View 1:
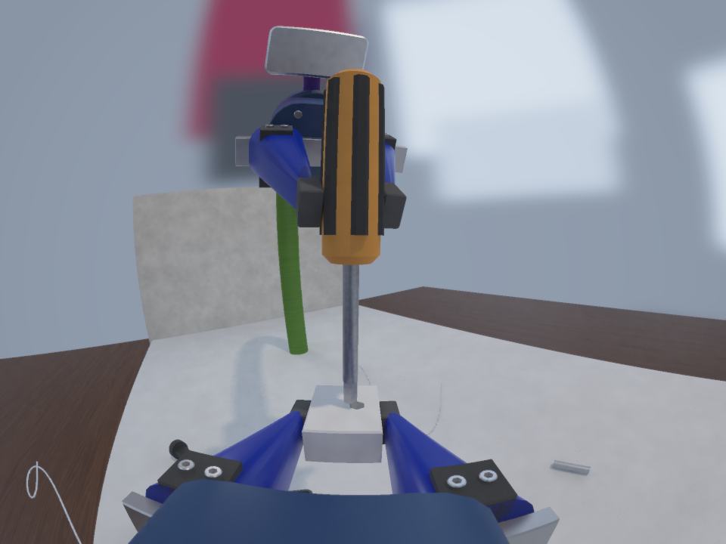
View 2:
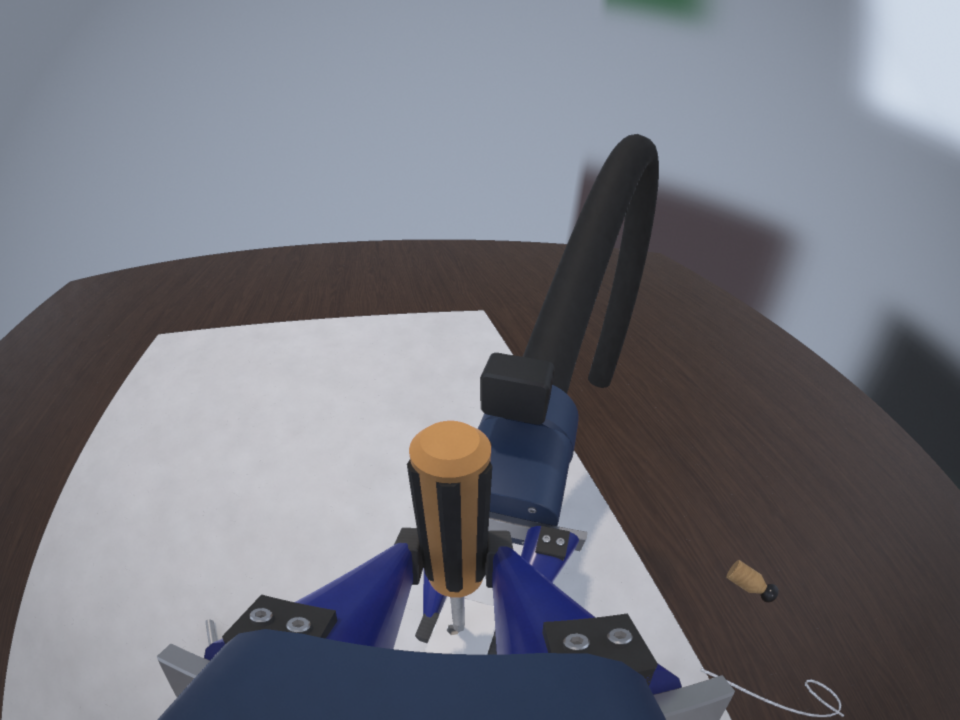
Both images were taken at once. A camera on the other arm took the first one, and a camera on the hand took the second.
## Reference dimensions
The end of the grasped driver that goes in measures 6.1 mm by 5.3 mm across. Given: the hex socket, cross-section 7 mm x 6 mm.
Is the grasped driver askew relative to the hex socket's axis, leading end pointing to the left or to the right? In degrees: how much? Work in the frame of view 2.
0°
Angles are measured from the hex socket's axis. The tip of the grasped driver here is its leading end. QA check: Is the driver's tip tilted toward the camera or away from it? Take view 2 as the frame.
The tip is tilted 3° toward the camera.
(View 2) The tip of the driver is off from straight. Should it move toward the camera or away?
away
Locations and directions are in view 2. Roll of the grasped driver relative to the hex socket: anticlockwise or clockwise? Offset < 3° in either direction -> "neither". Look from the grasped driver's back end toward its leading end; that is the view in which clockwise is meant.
Anticlockwise
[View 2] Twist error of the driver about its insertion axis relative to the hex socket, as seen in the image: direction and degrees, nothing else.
counterclockwise 9°
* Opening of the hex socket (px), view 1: (356, 405)
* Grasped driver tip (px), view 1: (350, 400)
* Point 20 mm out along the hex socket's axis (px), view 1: (356, 363)
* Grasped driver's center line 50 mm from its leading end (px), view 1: (350, 282)
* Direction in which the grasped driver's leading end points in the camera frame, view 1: [-0.01, 0.99, 0.14]
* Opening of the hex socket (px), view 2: (453, 629)
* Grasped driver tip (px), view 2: (459, 627)
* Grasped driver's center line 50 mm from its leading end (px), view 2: (456, 585)
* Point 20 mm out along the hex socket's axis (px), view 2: (451, 617)
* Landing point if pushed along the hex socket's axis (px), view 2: (459, 628)
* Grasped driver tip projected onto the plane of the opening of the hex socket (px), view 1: (350, 406)
